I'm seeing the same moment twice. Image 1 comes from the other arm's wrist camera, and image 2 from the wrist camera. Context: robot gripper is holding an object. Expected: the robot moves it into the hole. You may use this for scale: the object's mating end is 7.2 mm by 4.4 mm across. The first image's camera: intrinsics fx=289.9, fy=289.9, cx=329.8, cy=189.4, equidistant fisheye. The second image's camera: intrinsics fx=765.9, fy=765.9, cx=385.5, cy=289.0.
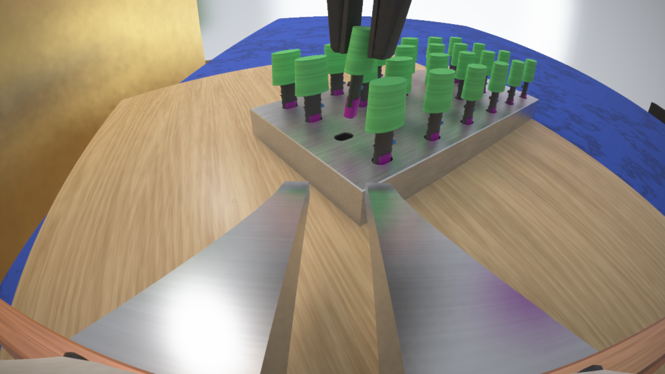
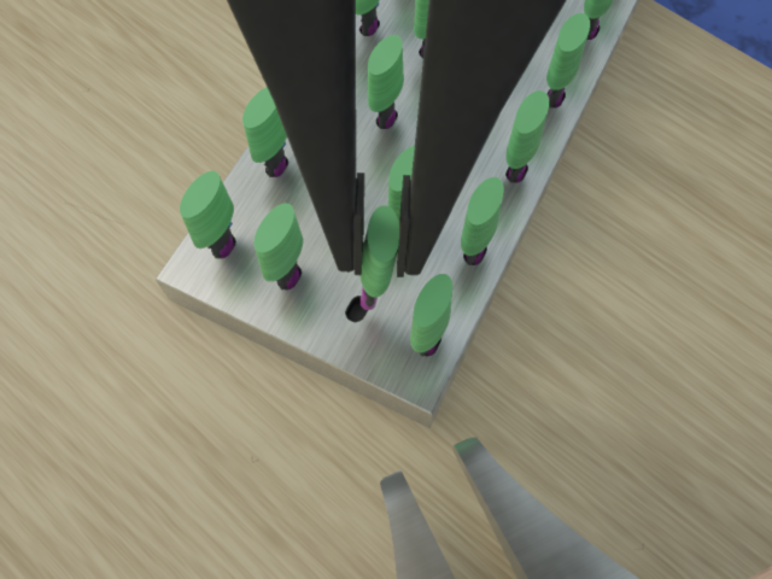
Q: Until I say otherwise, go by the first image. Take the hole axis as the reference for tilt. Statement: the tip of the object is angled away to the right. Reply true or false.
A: false

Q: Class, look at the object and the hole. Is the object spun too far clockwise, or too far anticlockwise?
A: anticlockwise

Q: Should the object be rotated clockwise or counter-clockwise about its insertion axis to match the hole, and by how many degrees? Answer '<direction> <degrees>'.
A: clockwise 25

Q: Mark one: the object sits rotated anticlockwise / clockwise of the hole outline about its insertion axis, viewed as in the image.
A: anticlockwise

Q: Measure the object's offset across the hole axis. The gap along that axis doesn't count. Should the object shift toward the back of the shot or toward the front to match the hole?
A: Toward the back

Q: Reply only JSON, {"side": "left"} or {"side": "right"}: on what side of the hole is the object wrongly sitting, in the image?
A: {"side": "right"}

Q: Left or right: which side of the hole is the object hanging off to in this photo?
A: right

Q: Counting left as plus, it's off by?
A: -2.6 mm
